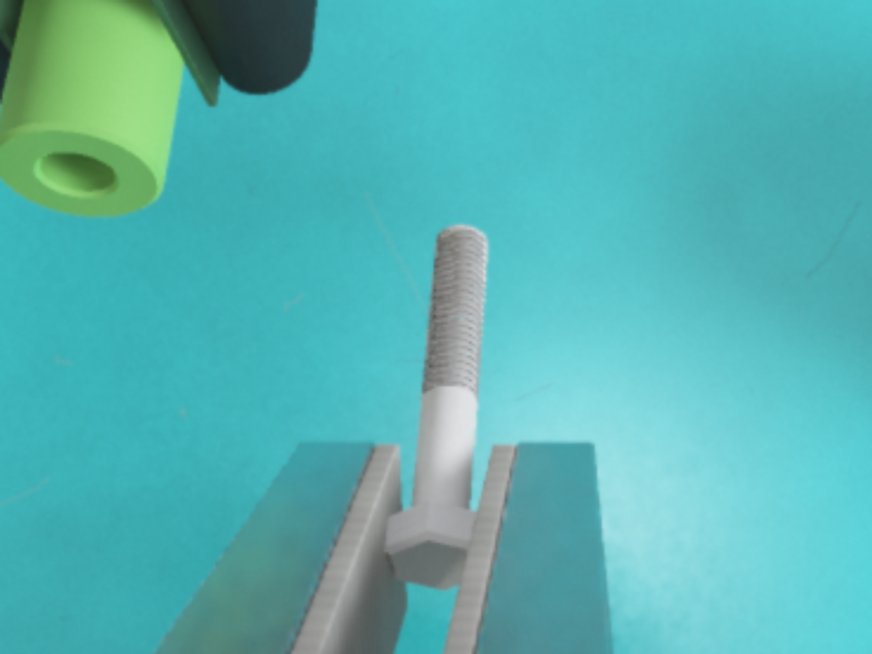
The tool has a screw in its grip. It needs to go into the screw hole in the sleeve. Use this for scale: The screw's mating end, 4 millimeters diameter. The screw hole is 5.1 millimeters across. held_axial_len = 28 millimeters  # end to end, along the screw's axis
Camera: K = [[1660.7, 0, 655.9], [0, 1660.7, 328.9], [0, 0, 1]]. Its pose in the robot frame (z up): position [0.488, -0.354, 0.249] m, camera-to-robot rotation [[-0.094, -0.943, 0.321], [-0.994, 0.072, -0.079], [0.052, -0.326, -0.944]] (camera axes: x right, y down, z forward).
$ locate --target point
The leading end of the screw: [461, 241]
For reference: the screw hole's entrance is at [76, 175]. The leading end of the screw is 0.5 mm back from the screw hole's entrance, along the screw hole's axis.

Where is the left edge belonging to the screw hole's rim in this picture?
[38, 170]

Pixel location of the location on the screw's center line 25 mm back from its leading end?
[439, 525]

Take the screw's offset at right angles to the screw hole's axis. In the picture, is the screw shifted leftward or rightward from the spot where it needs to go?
It's shifted rightward.

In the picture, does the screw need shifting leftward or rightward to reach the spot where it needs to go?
It needs shifting leftward.

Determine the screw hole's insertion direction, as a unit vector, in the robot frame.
[0.98, -0.10, -0.16]

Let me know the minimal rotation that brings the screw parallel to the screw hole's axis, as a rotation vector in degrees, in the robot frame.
[-1, -11, 0]

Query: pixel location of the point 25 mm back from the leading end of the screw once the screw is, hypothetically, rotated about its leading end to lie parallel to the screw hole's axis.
[441, 556]

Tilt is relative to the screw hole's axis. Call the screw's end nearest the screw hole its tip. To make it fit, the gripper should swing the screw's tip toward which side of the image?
Left

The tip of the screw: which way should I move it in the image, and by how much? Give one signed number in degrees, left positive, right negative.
2°

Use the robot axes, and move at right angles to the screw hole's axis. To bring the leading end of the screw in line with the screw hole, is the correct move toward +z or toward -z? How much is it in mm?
+z, 6.7 mm

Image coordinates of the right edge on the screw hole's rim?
[114, 180]

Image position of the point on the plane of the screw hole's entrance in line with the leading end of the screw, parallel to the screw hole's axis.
[462, 236]

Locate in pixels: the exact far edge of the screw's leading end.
[457, 258]

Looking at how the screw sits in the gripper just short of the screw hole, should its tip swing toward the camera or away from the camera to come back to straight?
Its tip should swing 11° toward the camera.

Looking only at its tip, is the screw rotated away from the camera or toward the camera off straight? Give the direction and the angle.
Away from the camera, 11°

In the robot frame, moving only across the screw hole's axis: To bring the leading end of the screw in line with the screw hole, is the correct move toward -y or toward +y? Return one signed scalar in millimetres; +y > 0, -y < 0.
26.6
